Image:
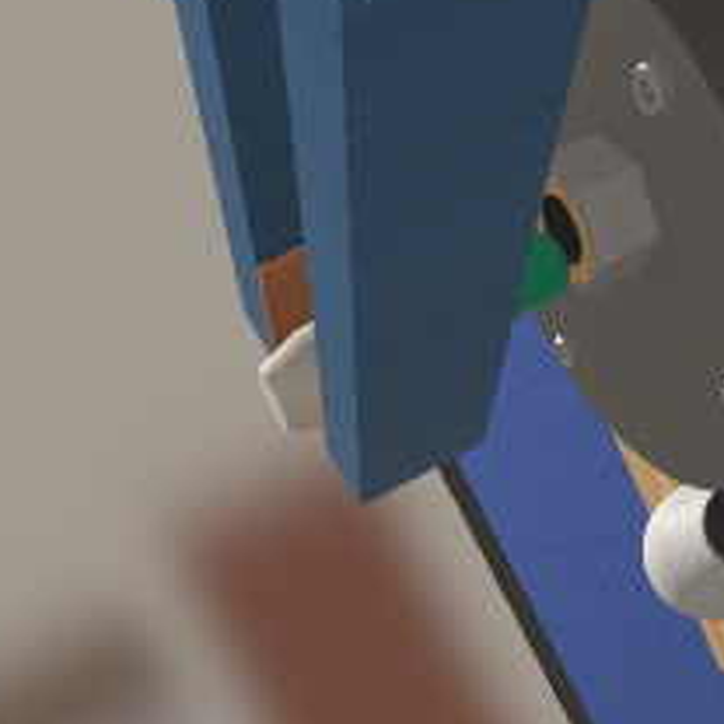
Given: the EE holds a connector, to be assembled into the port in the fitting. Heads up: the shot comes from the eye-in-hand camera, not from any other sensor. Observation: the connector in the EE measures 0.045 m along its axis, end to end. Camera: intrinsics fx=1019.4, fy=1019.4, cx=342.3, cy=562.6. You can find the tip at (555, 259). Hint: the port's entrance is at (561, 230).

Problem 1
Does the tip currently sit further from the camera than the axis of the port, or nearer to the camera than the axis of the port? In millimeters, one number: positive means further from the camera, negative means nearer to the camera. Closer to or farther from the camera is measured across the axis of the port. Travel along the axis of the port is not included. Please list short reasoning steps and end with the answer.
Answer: Tip at (555, 259), port at (561, 230)
Gap along the axis ≈ 0.3 mm
Pushed straight in, it lands at (557, 258)
Its miss has a component of 14.5 px further from the camera
Scale that way ≈ 2.85 px/mm
Offset = 14.5 / 2.85 = 5.1 mm
Answer: +5.1

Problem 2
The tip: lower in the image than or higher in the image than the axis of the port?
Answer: lower

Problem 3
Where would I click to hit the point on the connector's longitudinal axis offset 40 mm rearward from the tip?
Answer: (305, 384)

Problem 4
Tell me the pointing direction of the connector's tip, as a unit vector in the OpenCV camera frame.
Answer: [0.88, -0.46, 0.12]

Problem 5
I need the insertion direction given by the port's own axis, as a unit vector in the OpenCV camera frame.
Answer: [0.89, -0.46, 0.07]

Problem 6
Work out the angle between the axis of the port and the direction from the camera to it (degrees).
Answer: 68 degrees

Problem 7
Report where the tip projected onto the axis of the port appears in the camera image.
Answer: (559, 232)
